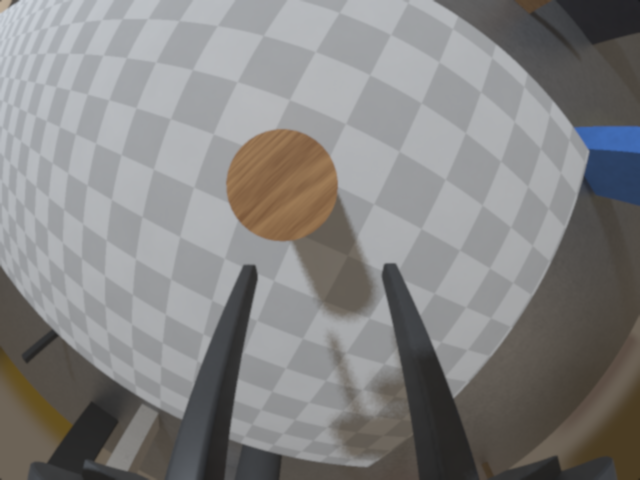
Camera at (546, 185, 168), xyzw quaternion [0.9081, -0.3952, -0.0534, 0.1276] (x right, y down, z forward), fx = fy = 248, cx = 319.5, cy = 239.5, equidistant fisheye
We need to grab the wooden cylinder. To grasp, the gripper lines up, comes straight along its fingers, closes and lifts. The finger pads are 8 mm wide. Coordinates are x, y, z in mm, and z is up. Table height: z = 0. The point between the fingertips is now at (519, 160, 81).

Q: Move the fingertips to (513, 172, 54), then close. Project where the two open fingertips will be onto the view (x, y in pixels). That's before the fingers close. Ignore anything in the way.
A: (243, 240) and (342, 240)

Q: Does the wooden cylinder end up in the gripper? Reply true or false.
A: false

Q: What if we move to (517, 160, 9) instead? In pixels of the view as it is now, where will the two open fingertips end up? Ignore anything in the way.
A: (280, 229) and (354, 228)

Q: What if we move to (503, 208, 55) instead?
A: (182, 209) and (273, 204)
